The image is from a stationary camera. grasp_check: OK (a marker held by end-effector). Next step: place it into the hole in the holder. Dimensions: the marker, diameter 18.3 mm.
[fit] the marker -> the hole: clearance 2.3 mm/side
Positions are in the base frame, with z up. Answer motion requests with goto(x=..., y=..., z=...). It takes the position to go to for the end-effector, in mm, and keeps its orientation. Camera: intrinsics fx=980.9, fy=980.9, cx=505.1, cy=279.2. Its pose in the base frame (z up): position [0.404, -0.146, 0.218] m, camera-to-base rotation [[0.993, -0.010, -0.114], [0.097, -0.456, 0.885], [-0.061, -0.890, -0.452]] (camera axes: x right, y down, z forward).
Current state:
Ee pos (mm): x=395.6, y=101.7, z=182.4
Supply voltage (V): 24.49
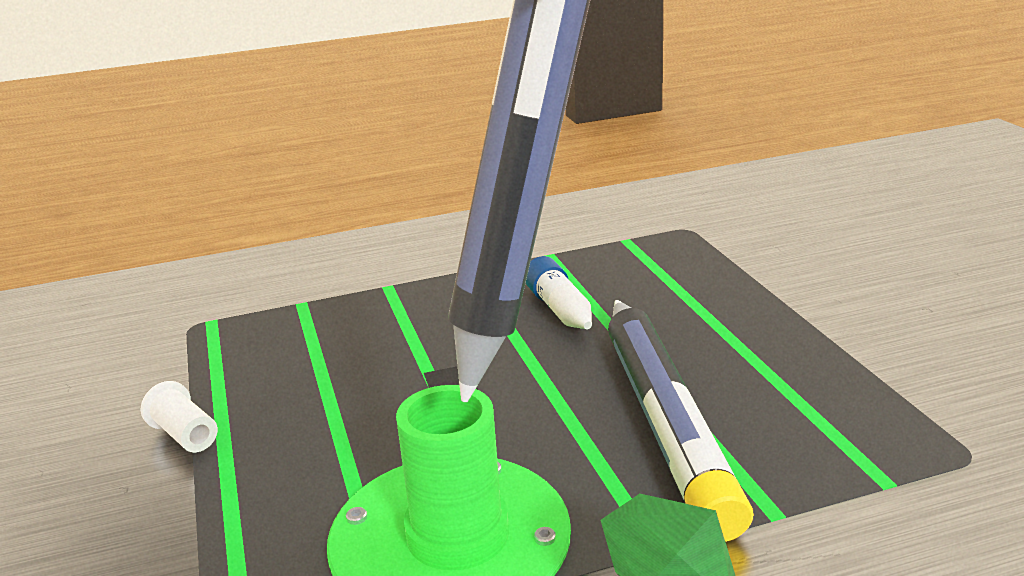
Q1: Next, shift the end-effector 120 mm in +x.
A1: goto(x=515.6, y=101.7, z=182.4)
